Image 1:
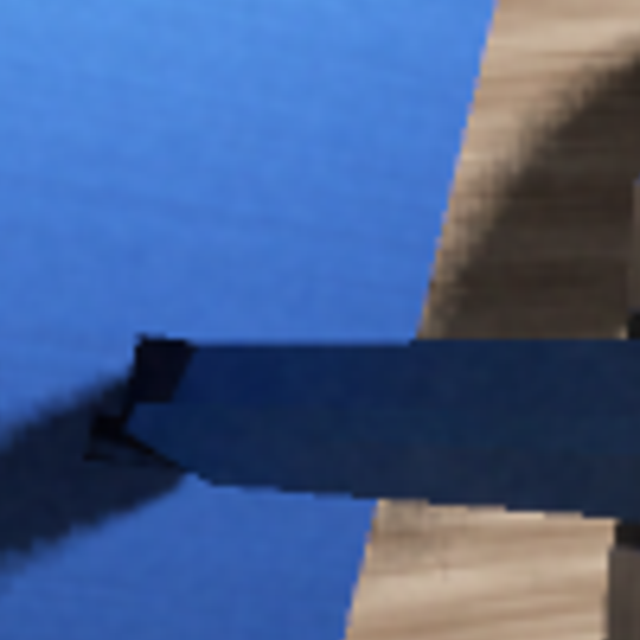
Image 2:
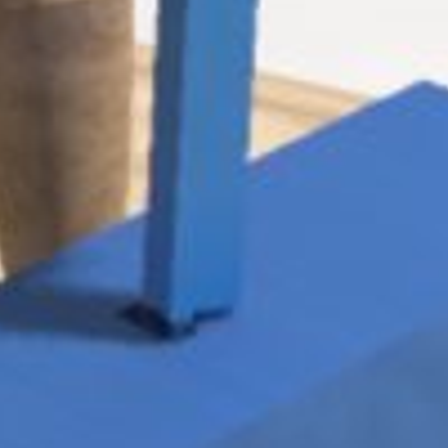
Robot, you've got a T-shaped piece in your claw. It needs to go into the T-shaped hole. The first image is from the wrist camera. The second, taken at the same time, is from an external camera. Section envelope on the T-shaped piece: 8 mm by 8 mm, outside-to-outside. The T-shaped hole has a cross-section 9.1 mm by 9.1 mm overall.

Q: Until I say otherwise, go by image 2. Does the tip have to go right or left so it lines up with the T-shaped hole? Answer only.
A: left
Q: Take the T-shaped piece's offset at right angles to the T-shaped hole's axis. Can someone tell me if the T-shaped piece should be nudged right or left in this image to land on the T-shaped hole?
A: It should be nudged left.
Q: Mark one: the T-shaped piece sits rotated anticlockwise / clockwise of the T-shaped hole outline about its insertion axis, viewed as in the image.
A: clockwise
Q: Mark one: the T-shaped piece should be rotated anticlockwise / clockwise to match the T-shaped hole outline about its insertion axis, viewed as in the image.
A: anticlockwise
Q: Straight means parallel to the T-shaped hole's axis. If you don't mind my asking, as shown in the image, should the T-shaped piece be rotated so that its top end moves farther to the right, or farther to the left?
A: Its top end should move 7° farther to the left.
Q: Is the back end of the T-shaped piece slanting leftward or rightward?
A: It slants rightward.
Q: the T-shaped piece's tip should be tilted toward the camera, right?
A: no
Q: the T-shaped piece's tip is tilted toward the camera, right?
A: yes
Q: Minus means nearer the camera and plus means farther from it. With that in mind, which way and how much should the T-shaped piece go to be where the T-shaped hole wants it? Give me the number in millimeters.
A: +1.5 mm
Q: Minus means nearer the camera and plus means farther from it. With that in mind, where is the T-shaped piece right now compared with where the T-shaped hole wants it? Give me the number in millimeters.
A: -1.5 mm
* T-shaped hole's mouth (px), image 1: (154, 402)
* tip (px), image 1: (191, 407)
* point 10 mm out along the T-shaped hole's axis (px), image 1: (230, 430)
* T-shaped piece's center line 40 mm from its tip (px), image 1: (588, 419)
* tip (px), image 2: (194, 305)
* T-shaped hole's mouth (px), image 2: (178, 311)
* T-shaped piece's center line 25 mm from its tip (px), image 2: (208, 58)
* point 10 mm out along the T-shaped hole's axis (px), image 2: (171, 220)
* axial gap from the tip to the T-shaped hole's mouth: 1.4 mm
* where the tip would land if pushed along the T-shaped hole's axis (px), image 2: (195, 317)
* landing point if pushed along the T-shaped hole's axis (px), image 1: (181, 403)
